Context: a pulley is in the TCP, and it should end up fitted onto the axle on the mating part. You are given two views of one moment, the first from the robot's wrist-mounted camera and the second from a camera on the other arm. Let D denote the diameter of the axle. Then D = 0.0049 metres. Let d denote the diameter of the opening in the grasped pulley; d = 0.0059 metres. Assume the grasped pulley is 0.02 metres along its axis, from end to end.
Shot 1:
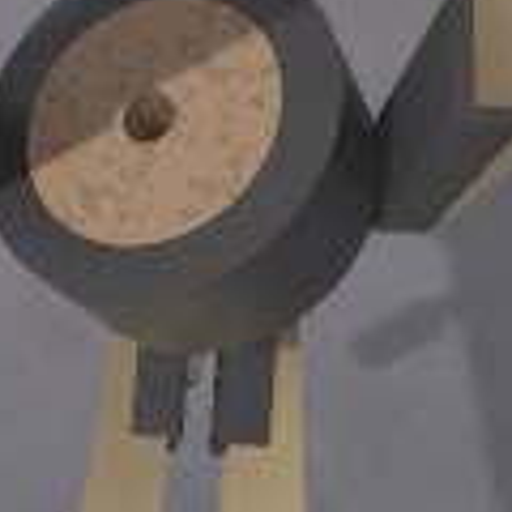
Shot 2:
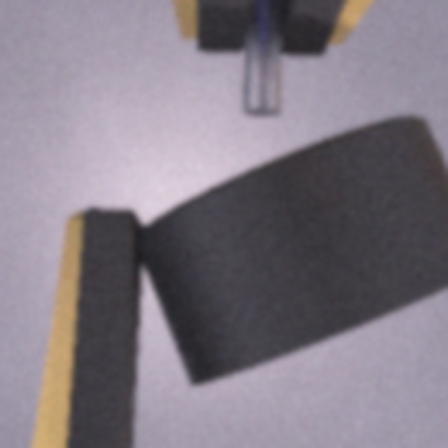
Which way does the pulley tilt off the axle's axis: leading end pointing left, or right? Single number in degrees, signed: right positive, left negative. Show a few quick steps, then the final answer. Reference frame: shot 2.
Leading end at (277, 178)
10 mm back along its center line: (308, 250)
If it were straight, that would be at (275, 256)
The difference has a component of 32.7 px right
At about 7.93 px/mm, that's 32.7 / 7.93 = 4.1 mm
Its tail end leans asin(4.1 / 10) = 24° that way, so its leading end points left
Answer: -24
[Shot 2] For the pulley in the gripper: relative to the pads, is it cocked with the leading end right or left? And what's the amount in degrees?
left, 24°
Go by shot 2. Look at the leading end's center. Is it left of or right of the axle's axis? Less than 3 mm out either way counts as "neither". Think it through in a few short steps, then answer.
Leading end at (277, 178), axle at (261, 112)
Gap along the axis ≈ 8.6 mm
Pushed straight on, it lands at (278, 114)
Its miss has a component of 17.2 px right
Scale that way ≈ 7.66 px/mm
Offset = 17.2 / 7.66 = 2.2 mm
Answer: neither
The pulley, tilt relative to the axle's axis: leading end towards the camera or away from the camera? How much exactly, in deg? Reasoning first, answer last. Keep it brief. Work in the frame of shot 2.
If it were straight, the pulley would be seen about 79° from end-on
It's seen about 84° from end-on
Its tail end leans 84 - 79 = 5° away from the camera, so its leading end points towards the camera
Answer: towards, 5°
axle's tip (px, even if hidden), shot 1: (222, 223)
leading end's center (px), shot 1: (211, 191)
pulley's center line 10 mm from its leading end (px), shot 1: (182, 156)
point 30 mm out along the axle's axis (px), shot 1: (254, 126)
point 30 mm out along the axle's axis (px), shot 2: (255, 347)
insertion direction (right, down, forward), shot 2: [0.05, -0.97, 0.23]
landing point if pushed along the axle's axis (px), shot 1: (204, 215)
